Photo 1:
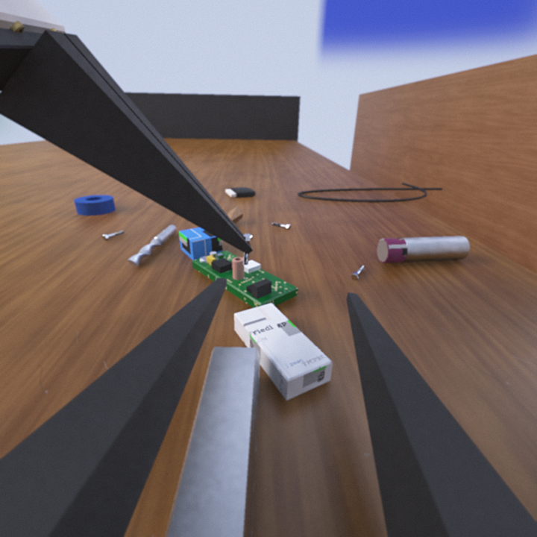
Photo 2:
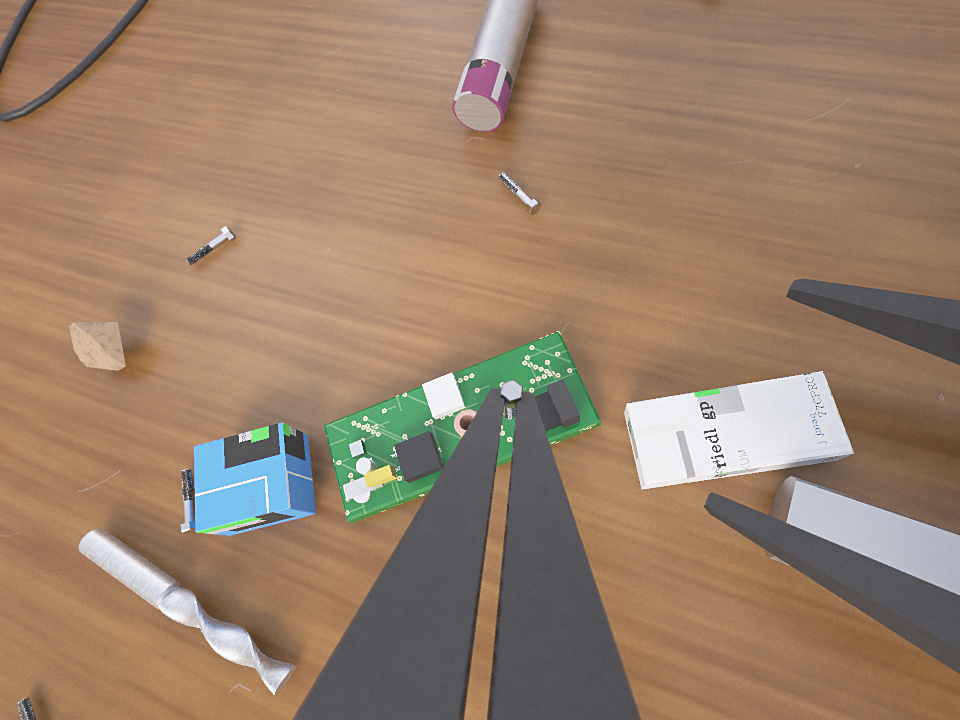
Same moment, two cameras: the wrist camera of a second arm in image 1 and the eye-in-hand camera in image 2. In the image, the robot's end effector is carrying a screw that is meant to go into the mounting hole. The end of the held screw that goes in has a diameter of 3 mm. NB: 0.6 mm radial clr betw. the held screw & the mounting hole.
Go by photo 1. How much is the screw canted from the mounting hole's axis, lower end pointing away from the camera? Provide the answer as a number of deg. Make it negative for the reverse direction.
8
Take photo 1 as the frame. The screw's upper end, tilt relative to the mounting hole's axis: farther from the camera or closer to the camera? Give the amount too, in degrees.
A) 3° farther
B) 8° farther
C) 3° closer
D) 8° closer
D
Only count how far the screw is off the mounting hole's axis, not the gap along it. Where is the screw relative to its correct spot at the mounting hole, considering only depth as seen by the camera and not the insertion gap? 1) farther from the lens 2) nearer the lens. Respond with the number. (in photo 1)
2
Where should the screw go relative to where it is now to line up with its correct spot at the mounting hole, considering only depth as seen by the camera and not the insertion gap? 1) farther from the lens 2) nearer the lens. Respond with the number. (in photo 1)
1
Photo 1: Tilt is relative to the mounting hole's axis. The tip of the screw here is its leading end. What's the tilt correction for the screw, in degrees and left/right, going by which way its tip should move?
4° right
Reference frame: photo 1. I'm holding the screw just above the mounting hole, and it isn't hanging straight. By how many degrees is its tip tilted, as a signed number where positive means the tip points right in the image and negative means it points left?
-4°
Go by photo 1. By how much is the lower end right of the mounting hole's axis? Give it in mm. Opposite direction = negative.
4.5
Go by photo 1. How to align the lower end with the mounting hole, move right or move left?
left
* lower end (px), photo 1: (245, 263)
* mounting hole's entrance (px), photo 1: (238, 259)
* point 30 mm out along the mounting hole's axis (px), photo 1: (236, 211)
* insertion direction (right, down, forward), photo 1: [-0.02, 0.90, 0.44]
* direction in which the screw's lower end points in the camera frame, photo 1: [-0.09, 0.83, 0.55]
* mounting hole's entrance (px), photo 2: (467, 422)
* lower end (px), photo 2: (509, 414)
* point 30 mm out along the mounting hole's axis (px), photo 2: (439, 387)
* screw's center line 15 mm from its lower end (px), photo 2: (511, 395)
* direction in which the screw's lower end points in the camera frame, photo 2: [0.02, 0.37, 0.93]
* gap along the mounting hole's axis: 1.5 mm
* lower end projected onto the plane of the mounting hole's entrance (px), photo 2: (510, 415)
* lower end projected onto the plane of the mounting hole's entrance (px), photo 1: (245, 266)
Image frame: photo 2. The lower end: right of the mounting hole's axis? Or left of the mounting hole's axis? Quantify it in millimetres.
right, 11.1 mm
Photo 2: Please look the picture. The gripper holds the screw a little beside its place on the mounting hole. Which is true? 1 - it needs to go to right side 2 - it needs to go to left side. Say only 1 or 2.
2
